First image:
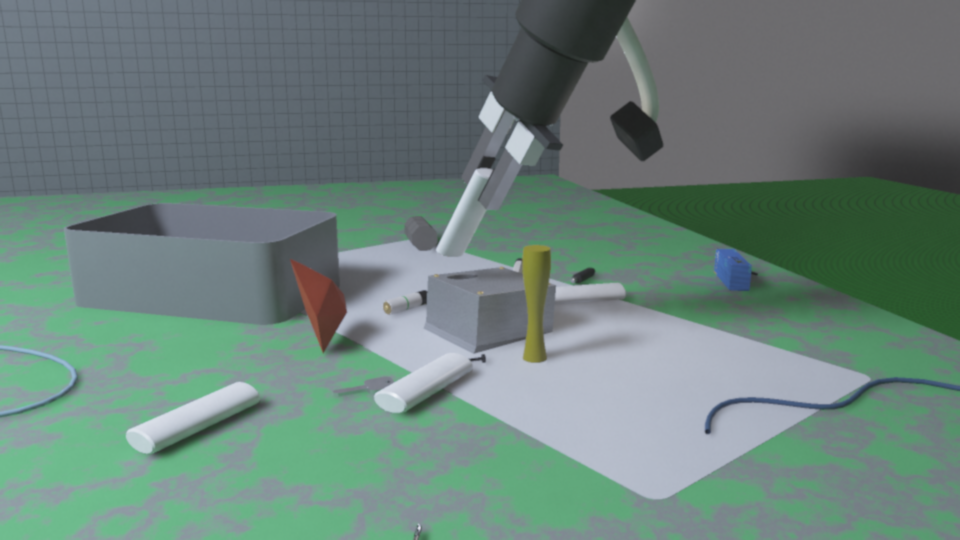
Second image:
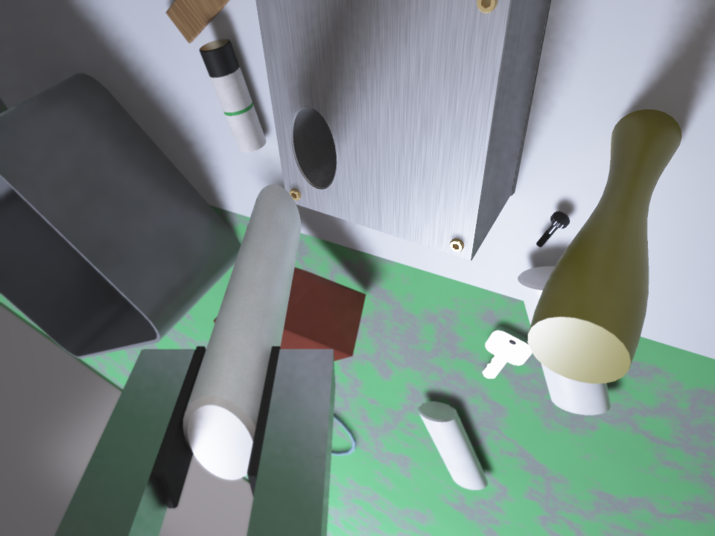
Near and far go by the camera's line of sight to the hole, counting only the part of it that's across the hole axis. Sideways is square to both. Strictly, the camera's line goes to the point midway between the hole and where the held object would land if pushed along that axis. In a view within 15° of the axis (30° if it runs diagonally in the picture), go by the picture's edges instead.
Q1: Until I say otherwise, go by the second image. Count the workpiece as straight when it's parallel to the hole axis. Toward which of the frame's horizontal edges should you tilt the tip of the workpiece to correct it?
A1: Toward the bottom edge
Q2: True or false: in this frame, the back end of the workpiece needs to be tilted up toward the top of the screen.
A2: True
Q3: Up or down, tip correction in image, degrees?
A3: Down 17°
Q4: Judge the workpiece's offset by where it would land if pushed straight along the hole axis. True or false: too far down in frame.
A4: True
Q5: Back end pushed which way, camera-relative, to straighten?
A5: Away from the camera.
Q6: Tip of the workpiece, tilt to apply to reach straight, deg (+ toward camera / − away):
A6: 25°
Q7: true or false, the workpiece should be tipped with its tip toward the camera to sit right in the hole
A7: true
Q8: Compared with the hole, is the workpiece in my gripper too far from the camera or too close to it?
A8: It's too far from the camera.
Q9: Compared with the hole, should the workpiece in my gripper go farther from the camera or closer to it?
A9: It should go closer to the camera.
